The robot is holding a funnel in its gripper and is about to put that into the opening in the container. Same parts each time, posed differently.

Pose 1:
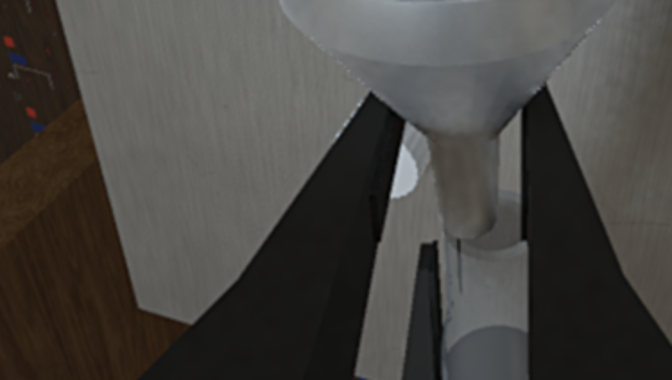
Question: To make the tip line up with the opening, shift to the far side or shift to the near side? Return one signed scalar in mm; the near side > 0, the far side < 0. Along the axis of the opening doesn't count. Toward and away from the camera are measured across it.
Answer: -1.3
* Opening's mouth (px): (493, 223)

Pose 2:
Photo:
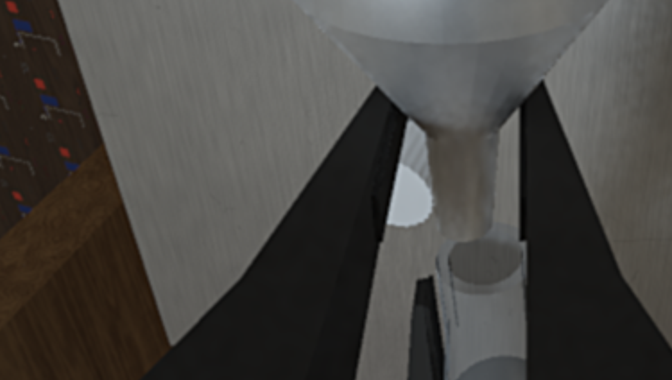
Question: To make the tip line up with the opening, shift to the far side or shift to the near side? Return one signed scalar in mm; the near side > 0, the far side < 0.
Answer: -0.6
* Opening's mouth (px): (485, 256)
